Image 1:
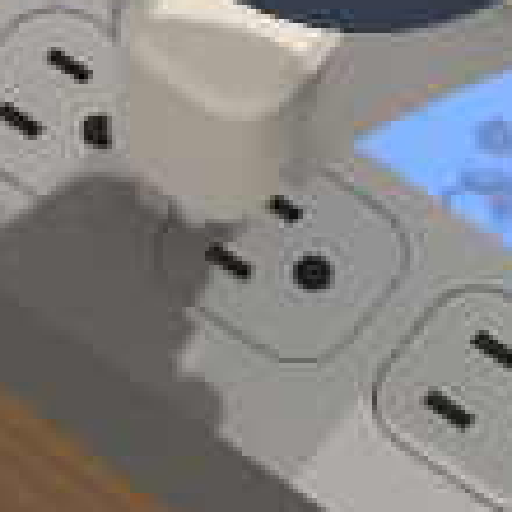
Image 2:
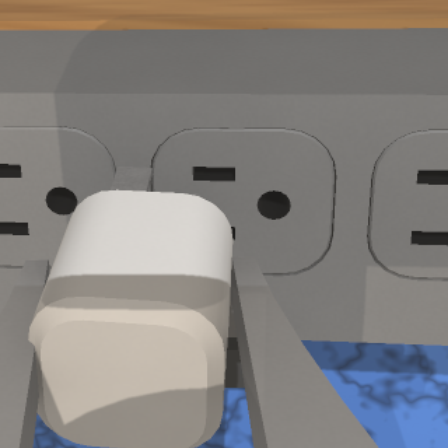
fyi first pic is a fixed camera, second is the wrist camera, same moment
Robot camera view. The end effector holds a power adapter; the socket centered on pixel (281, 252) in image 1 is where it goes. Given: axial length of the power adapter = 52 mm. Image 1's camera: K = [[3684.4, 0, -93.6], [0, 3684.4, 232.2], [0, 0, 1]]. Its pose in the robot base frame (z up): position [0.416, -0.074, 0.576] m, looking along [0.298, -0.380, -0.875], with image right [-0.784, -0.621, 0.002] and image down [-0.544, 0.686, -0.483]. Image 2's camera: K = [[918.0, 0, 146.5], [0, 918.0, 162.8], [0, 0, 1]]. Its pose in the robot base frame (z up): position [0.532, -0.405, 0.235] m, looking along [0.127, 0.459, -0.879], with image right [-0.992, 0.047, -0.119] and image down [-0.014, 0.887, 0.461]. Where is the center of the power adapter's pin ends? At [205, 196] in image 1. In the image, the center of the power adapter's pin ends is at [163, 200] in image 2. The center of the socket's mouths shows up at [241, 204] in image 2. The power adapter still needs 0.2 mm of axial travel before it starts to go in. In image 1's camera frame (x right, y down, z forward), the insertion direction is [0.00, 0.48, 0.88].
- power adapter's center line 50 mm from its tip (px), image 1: [231, 21]
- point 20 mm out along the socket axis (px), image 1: [293, 186]
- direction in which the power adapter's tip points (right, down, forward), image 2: [0.12, -0.46, 0.88]
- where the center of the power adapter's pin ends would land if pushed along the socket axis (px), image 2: [163, 200]
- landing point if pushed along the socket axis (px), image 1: [205, 197]
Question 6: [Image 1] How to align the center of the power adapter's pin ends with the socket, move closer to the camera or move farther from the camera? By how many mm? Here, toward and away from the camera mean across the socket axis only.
closer, 7.3 mm
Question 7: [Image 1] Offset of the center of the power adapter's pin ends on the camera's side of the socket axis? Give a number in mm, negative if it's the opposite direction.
-7.3
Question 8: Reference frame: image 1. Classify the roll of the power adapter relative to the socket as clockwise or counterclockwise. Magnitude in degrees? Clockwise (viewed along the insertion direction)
clockwise, 2°
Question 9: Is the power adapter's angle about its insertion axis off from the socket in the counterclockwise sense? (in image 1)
No.
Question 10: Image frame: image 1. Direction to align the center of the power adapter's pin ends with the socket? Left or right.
right
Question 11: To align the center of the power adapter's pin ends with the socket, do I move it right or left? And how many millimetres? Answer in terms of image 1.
right, 12.8 mm
